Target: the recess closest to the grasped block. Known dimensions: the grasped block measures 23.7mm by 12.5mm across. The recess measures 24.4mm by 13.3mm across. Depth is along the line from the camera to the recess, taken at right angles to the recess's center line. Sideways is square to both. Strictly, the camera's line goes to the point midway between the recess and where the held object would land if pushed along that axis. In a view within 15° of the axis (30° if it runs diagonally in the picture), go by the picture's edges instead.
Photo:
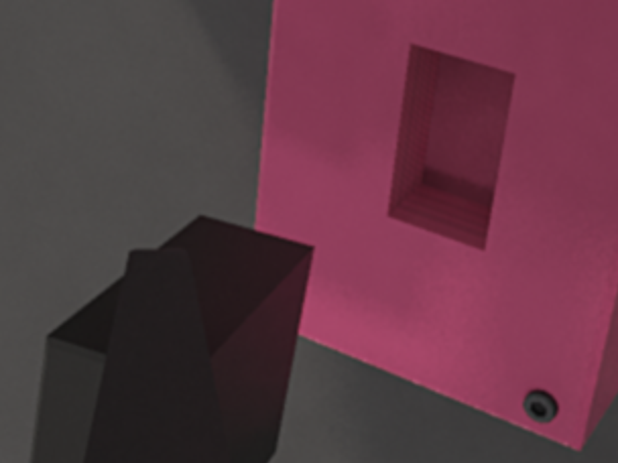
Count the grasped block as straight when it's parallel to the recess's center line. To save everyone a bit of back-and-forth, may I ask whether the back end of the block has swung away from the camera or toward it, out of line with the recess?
Toward
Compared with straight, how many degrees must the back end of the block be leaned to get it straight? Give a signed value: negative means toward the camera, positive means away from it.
+17°
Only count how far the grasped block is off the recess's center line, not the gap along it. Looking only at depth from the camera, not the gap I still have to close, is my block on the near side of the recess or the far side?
It's on the far side.
